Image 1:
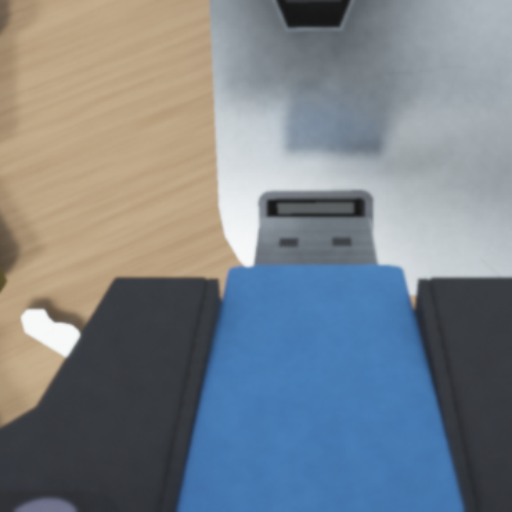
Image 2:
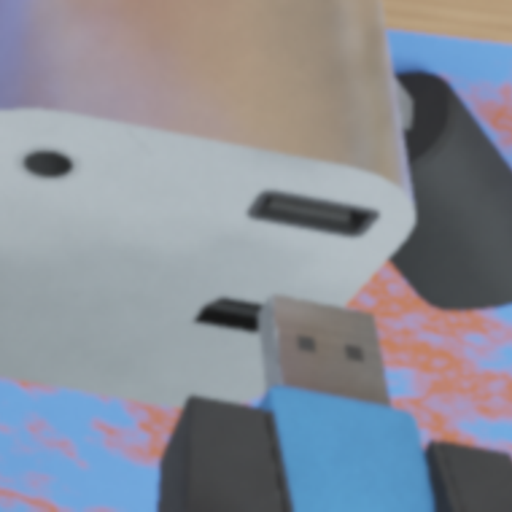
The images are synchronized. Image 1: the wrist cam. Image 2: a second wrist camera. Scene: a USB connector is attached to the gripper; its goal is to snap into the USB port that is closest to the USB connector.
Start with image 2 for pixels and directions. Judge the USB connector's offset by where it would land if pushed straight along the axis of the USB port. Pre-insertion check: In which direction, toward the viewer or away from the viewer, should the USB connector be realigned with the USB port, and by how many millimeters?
Toward the viewer, 1.6 mm
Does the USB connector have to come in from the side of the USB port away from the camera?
Yes
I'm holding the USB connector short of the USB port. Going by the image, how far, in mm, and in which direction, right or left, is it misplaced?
0.7 mm, left
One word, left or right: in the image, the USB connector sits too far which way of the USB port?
left
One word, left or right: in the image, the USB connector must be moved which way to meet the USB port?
right
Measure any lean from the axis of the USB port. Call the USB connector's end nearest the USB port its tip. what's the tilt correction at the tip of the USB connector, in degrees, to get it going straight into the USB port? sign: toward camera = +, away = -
+7.8°
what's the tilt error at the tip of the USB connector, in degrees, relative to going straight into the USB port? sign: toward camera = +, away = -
-7.8°
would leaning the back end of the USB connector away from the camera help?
yes
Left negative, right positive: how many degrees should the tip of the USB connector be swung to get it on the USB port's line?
2.7°
